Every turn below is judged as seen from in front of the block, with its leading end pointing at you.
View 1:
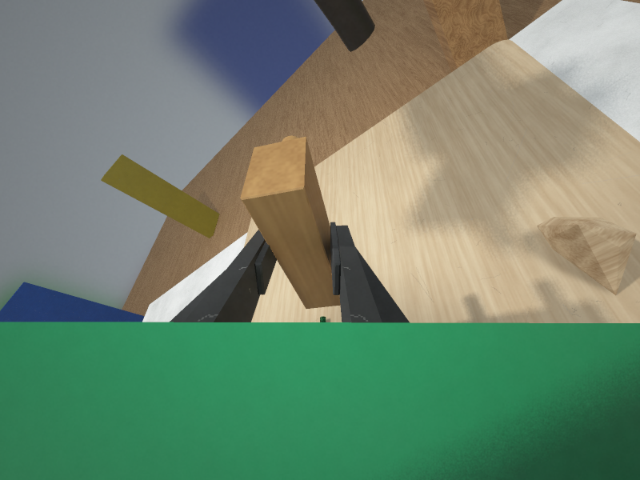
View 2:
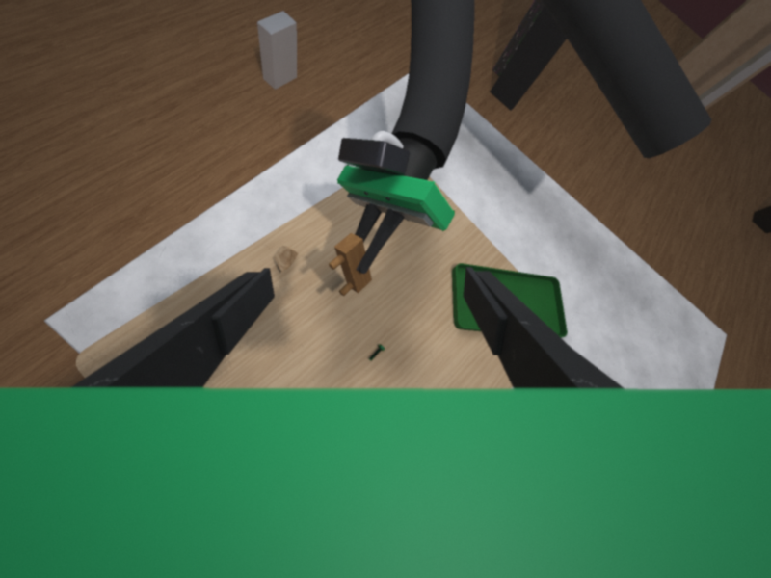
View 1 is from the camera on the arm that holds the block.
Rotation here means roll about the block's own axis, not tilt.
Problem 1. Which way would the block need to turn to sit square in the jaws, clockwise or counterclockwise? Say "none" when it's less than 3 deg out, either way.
counterclockwise
